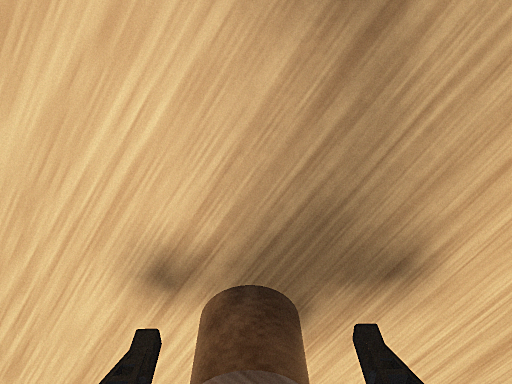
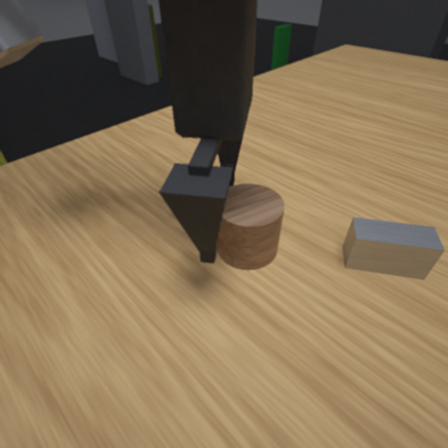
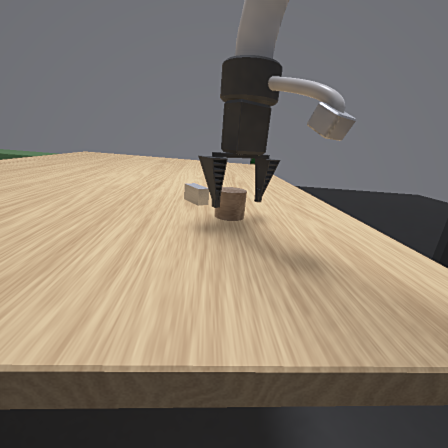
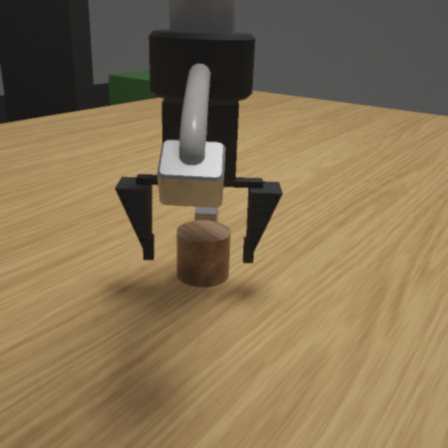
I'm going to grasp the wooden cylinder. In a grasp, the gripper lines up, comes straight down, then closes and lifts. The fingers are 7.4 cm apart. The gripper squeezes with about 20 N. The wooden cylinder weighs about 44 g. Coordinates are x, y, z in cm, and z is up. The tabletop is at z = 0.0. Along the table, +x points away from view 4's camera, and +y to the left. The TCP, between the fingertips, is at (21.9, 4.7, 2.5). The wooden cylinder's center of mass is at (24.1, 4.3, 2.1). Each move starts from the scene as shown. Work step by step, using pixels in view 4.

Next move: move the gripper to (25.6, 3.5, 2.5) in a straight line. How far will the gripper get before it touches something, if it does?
Path of the gripper's tip: (198, 259) to (213, 241)
Height above the table: 2.5 cm to 2.5 cm
Nothing is in the way.
Answer: All the way

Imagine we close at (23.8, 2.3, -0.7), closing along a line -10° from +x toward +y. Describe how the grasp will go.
Open fingertips: (217, 304) and (231, 264)
Their height above the table: -0.7 cm
Way in: a finger hits the table at (236, 254).
Answer: A finger hits the table on the way in.
